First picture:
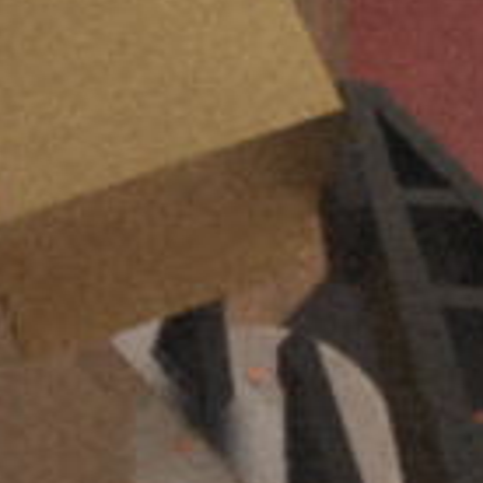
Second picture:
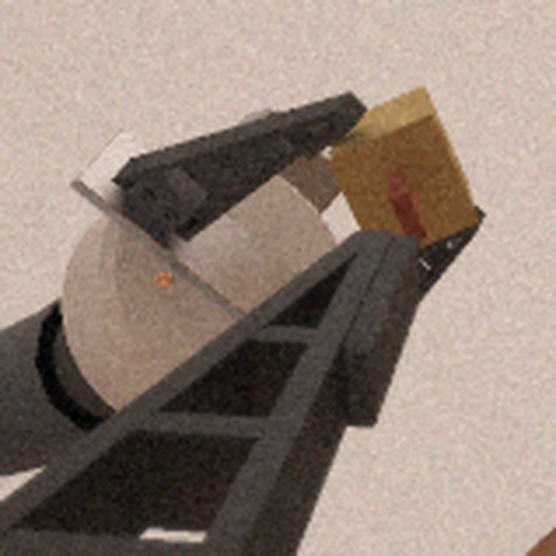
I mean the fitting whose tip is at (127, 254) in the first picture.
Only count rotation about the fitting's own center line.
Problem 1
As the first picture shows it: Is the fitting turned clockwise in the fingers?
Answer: no
